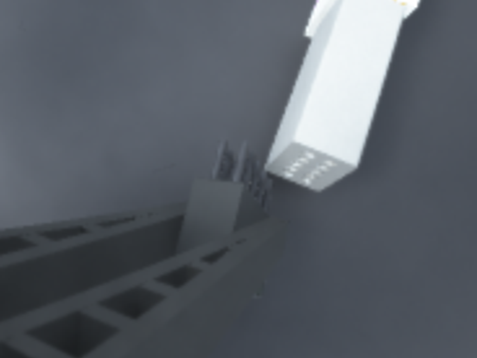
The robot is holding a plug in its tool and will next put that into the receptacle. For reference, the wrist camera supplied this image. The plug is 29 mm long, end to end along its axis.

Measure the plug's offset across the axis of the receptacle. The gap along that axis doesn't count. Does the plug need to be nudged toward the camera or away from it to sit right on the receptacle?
Away from it

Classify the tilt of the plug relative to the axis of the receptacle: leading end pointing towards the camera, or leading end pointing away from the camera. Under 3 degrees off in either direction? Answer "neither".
away

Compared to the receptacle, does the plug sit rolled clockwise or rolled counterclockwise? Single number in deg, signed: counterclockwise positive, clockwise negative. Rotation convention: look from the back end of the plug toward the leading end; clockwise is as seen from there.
30
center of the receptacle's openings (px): [307, 168]
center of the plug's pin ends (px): [248, 161]
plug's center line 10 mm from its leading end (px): [238, 201]
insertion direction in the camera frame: [0.29, -0.84, 0.46]
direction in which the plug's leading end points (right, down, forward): [0.16, -0.83, 0.53]
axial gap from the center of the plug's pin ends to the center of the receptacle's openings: 5 mm
